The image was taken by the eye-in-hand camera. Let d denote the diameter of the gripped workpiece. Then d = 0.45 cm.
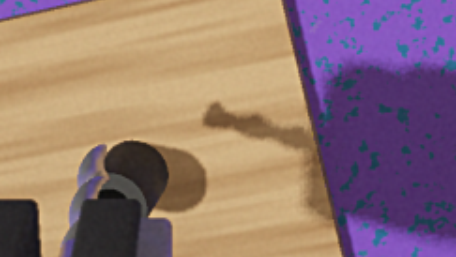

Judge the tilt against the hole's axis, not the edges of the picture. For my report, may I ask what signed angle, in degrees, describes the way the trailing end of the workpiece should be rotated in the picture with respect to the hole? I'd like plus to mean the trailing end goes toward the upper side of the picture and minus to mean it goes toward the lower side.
+4°
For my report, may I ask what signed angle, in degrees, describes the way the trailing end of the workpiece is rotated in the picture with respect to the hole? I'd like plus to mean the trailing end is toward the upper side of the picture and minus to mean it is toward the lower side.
-4°
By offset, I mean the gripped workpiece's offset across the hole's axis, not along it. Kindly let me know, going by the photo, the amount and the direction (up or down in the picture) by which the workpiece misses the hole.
Up, 12.2 mm
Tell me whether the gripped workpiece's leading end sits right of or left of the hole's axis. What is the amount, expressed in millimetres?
right, 1.4 mm
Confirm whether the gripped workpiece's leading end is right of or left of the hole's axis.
right
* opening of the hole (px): [110, 208]
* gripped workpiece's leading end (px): [97, 156]
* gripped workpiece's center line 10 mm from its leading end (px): [91, 186]
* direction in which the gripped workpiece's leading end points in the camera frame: [0.00, -0.42, 0.91]
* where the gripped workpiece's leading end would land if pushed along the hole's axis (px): [117, 131]
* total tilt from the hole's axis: 11 deg
